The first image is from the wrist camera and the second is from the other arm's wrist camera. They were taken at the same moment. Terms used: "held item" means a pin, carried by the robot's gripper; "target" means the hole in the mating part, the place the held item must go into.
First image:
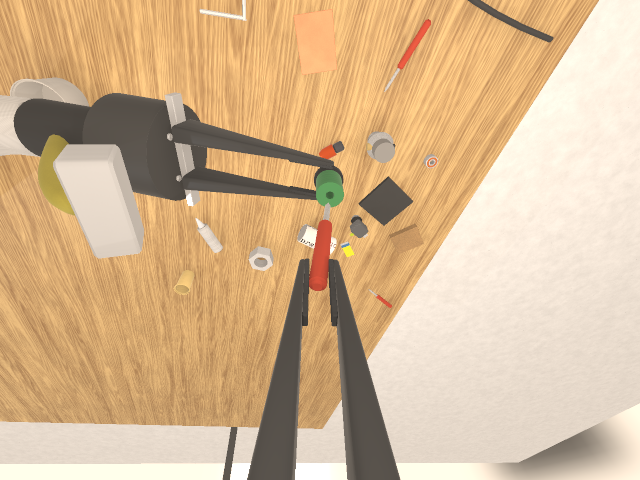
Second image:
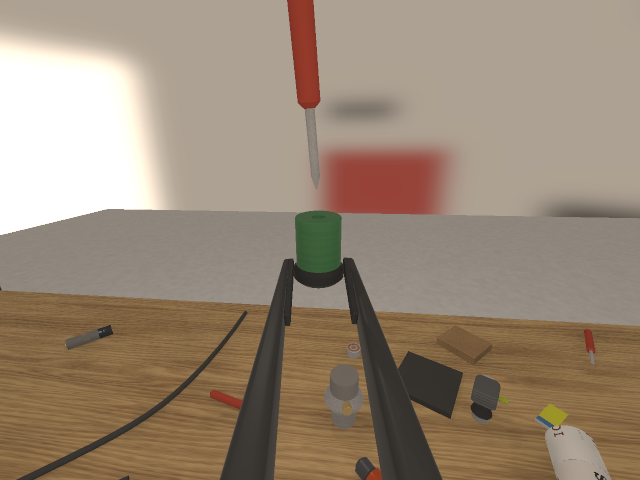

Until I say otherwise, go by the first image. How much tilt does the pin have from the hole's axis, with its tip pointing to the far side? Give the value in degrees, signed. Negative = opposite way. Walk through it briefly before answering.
If it were straight, the pin would be seen about 30° from end-on
It's seen about 25° from end-on
Its tail end leans 30 - 25 = 5° to the near side, so its tip points to the far side
So: +5
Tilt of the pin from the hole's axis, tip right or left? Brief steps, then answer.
Tip at (328, 203)
50 mm back along its center line: (323, 242)
If it were straight, that would be at (331, 249)
The difference has a component of 8.0 px left
At about 1.9 px/mm, that's 8.0 / 1.9 = 4.2 mm
Its tail end leans asin(4.2 / 50) = 5° that way, so its tip points right
So: Right
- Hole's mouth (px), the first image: (329, 195)
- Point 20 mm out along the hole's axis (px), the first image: (331, 210)
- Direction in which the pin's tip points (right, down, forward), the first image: [0.08, -0.53, 0.84]
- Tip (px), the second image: (316, 189)
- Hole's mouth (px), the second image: (318, 216)
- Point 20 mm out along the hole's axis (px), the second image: (317, 168)
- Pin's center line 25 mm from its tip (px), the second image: (310, 122)
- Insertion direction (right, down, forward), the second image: [0.00, 0.93, 0.36]
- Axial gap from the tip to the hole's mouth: 12.0 mm
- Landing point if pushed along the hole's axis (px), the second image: (316, 217)
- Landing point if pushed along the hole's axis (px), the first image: (327, 194)
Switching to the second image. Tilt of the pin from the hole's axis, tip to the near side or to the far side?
Far side
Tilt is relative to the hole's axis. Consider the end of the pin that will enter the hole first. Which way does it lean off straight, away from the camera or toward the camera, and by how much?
Away from the camera, 6°
